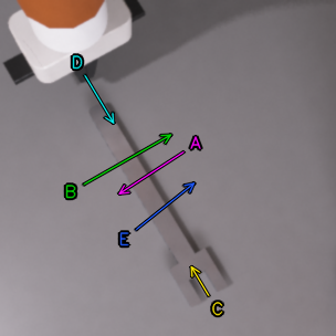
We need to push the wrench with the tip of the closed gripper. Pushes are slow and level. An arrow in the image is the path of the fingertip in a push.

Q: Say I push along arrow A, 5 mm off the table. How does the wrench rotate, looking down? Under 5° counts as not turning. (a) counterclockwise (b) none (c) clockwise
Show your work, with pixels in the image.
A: The push goes from [183, 152] to [119, 193].
In the image, it goes mostly left.
The center of mass is at [156, 208].
The push's line passes above the center of mass.
Pushing left, above the center of mass, turns it counterclockwise.
Answer: a
